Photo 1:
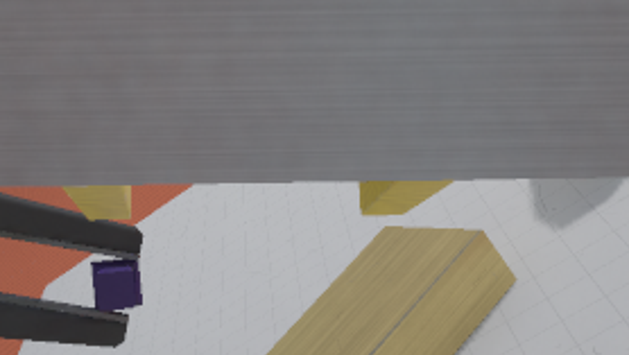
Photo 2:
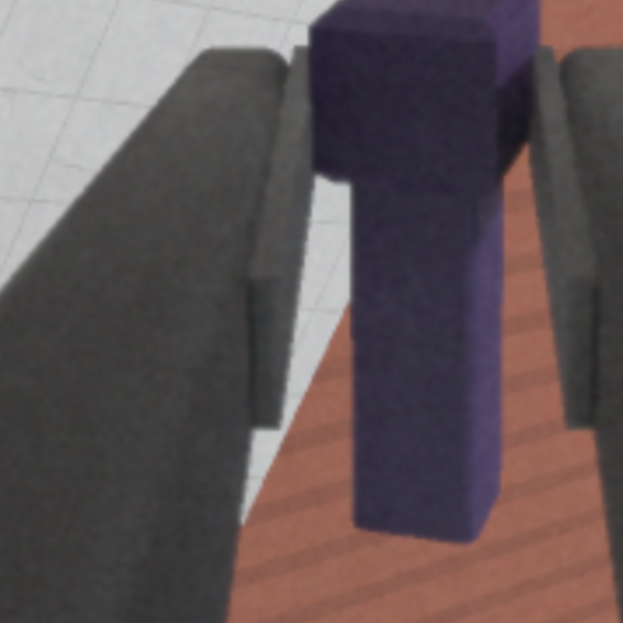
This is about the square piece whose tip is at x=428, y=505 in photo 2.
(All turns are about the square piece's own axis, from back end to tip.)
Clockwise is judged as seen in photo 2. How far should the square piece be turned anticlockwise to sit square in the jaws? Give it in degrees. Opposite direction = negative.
+16
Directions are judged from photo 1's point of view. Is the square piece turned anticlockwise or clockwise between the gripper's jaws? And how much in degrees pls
16° anticlockwise
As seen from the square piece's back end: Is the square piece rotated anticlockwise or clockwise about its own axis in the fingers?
Clockwise
